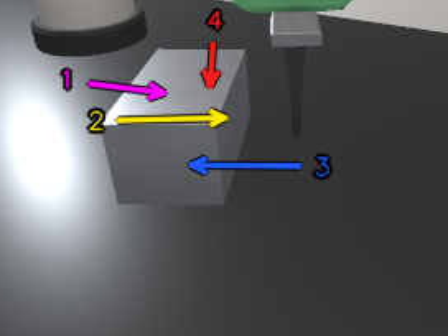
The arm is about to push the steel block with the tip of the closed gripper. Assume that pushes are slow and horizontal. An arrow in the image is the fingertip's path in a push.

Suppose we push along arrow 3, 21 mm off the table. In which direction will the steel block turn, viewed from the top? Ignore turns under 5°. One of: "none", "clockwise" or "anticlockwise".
clockwise
